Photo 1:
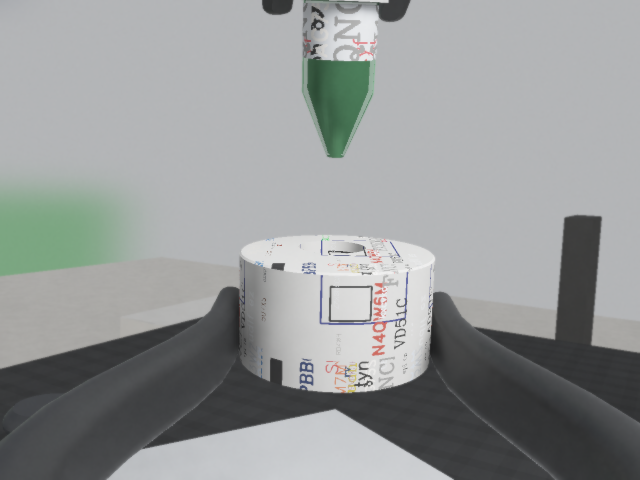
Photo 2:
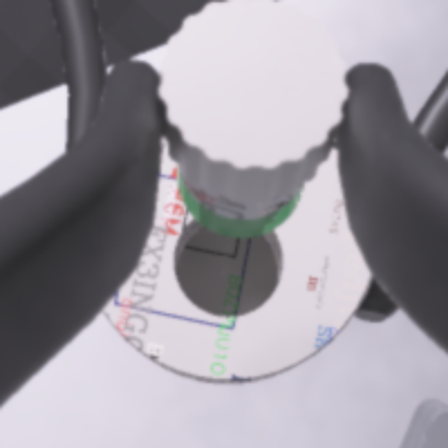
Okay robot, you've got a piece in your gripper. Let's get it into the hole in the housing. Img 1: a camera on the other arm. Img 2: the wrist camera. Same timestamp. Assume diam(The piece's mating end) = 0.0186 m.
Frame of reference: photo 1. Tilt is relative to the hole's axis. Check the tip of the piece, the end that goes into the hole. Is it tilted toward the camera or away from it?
Away from it
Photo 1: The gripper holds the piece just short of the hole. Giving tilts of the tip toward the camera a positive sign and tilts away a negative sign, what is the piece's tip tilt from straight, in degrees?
-11°
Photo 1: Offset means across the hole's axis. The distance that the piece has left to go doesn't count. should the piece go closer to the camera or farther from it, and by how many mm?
farther from the camera, 5 mm
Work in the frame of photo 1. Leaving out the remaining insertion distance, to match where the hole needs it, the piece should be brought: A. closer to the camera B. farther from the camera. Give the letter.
B
